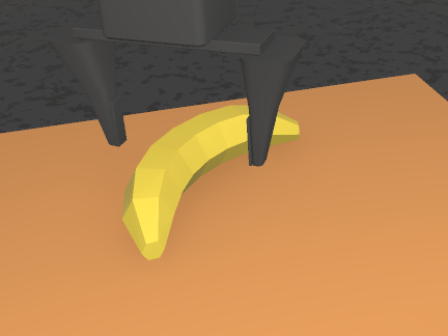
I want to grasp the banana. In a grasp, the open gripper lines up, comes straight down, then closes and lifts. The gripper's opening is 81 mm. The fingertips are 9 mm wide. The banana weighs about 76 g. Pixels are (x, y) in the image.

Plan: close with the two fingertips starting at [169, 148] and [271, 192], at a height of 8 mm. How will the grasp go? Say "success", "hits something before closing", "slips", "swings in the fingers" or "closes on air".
success
